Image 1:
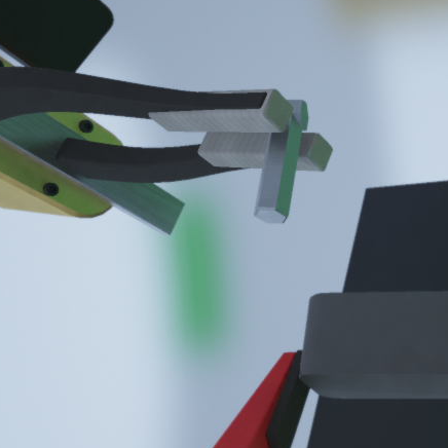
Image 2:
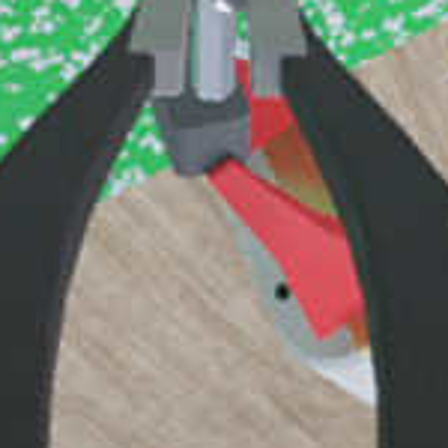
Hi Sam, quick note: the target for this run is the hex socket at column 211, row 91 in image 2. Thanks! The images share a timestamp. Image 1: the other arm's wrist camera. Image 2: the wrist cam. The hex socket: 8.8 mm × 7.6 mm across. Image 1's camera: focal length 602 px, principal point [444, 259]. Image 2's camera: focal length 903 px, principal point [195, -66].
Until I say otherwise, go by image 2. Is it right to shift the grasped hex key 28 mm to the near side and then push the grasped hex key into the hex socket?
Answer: Not yet. That move goes the wrong way. Twist the grasped hex key 5° clockwise, as seen from its back end. Move the grasped hex key 28 mm to the far side. Then slide it straight in.
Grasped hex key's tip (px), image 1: [270, 217]
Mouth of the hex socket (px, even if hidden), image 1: [365, 306]
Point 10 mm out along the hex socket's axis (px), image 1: [369, 261]
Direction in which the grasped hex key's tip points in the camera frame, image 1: [-0.03, 0.90, -0.43]
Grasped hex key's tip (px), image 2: [212, 89]
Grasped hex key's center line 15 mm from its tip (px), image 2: [213, 28]
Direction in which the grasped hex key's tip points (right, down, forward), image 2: [0.00, 0.84, 0.54]
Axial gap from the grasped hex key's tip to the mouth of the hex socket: 26 mm
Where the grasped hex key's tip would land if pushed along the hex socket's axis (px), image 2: [212, 182]
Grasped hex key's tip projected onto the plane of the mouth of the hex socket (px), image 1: [252, 320]
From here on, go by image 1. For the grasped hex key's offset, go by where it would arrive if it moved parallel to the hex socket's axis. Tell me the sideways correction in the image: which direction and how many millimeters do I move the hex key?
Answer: Right, 23 mm
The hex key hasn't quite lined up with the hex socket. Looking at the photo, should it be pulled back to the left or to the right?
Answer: It should be pulled back to the right.
